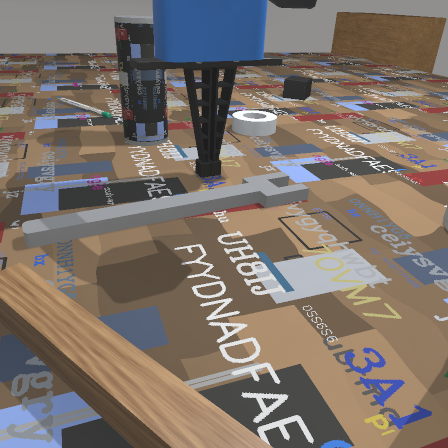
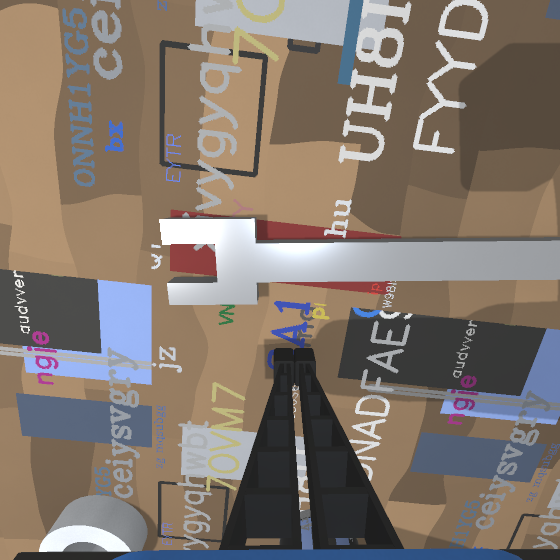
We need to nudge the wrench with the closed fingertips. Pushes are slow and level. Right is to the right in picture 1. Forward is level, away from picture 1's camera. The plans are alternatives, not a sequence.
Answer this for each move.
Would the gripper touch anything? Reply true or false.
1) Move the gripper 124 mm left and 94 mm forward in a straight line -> true
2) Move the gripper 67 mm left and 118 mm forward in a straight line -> true
